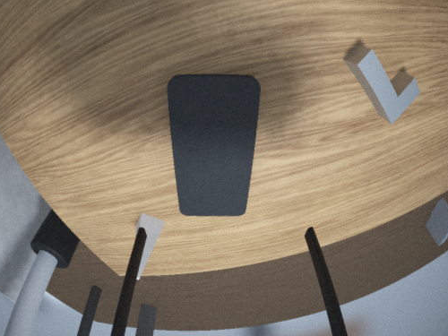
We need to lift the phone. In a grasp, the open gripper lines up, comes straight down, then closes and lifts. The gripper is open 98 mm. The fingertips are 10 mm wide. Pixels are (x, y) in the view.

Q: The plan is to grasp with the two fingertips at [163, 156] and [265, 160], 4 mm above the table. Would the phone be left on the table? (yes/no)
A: no
